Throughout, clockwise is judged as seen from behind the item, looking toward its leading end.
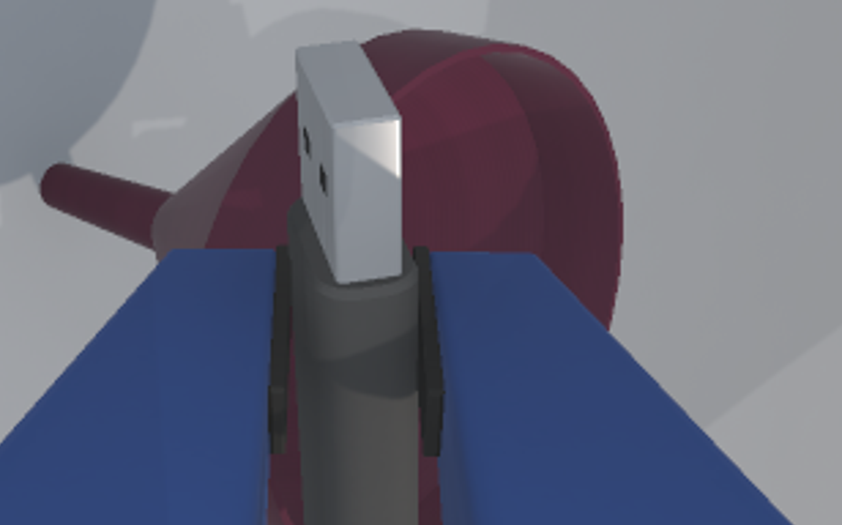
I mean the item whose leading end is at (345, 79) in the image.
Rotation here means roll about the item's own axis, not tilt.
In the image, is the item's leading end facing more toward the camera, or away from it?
toward
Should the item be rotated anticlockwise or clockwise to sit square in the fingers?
anticlockwise
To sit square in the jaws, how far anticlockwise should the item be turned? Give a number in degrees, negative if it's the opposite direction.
12
